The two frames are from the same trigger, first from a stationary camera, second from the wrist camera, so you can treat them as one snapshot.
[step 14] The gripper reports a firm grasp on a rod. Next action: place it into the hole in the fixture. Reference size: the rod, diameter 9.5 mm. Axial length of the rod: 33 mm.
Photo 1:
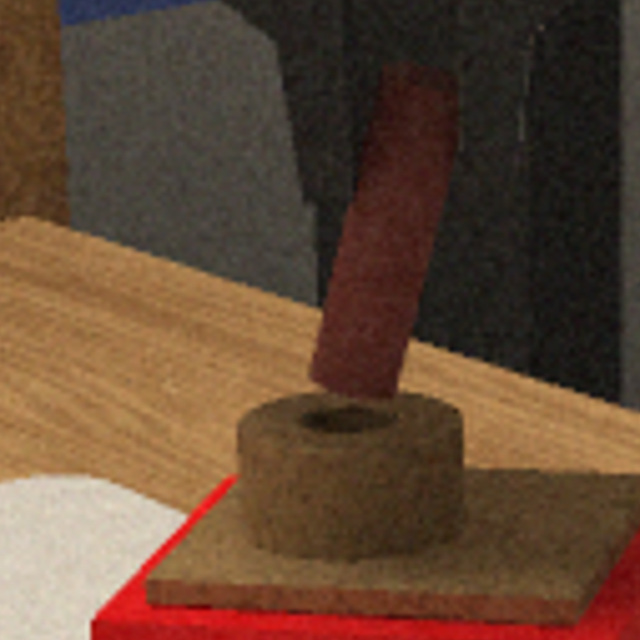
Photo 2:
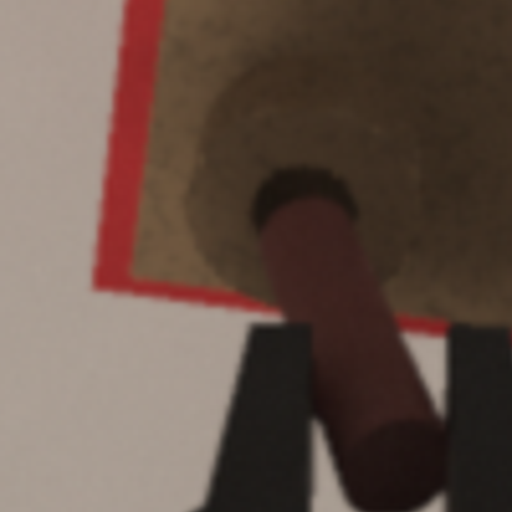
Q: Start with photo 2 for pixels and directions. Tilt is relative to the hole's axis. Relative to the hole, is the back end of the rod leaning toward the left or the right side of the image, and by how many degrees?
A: Toward the right side, 15 degrees
